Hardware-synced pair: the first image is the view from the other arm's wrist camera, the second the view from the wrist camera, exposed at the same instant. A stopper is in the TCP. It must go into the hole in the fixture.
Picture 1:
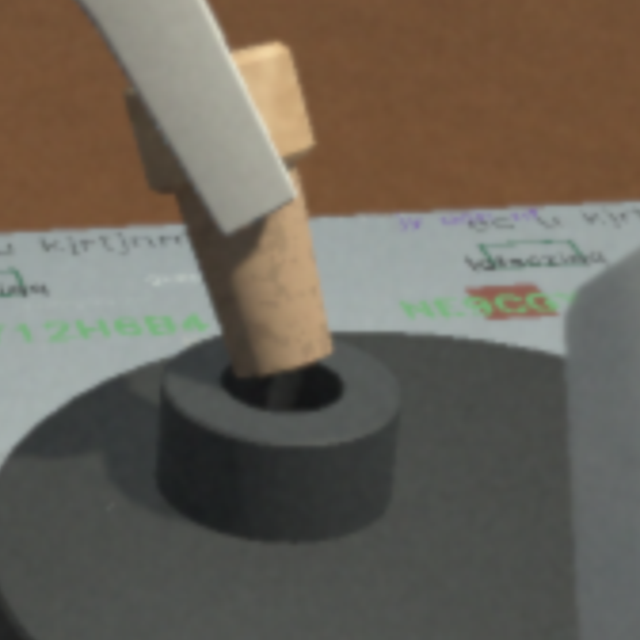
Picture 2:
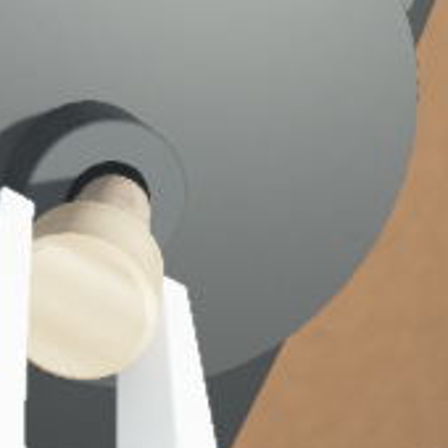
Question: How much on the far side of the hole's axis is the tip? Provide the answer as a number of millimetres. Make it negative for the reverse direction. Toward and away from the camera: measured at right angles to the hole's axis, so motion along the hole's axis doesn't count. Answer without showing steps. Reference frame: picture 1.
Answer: 0

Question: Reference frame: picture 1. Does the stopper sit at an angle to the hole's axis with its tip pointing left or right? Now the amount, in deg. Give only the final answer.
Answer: 20° right

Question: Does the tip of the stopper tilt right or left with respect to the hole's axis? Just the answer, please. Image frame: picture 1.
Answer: Right

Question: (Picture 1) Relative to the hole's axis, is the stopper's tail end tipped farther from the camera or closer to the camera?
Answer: Farther

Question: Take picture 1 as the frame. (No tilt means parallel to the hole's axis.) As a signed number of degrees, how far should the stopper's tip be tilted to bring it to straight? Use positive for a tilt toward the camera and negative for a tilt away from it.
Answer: -19°

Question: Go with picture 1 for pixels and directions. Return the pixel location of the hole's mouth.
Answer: (282, 383)

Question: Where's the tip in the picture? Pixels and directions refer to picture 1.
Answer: (284, 362)

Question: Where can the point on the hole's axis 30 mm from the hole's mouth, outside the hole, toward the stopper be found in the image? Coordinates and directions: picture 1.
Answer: (303, 134)

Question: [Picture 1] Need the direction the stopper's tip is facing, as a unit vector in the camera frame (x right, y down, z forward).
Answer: [0.26, 0.96, 0.08]

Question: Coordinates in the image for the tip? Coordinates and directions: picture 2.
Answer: (113, 210)

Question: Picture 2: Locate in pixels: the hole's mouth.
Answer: (107, 204)

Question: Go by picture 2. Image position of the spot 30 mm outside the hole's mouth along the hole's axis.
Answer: (187, 287)

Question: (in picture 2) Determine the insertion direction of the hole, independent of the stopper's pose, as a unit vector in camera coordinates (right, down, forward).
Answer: [-0.30, -0.44, 0.84]

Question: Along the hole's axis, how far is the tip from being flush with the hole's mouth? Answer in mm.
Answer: 3 mm

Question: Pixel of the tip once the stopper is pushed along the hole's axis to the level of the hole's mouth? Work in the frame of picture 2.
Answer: (107, 204)

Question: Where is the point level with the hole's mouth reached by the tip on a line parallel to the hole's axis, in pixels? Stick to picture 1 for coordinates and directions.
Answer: (282, 383)
